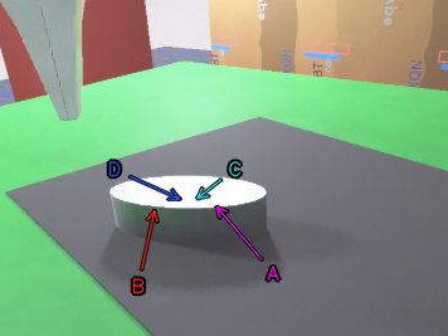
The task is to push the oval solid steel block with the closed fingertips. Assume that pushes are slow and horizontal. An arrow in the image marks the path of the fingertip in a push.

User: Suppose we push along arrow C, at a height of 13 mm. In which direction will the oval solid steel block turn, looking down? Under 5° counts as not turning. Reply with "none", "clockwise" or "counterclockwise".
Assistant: none
